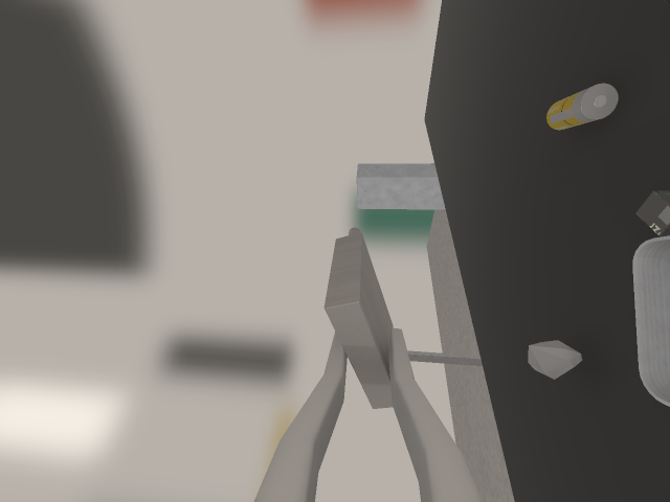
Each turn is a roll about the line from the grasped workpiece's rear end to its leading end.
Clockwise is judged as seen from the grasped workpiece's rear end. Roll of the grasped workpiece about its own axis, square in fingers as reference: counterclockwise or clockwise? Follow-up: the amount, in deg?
counterclockwise, 17 degrees

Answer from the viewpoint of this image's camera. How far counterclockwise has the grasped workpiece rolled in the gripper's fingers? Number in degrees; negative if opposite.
17
